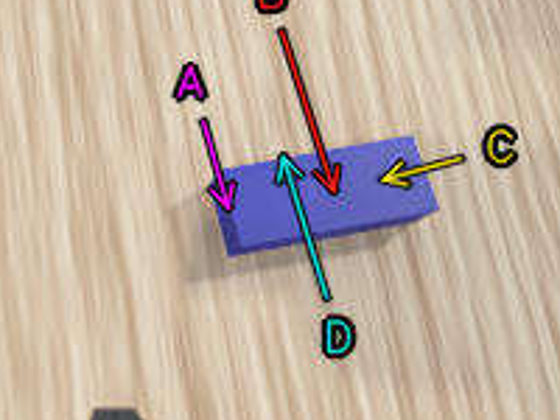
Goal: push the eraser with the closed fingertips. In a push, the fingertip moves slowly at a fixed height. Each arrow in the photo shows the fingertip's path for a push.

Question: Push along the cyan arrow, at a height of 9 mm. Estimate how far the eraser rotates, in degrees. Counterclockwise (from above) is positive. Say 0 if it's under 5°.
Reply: -44
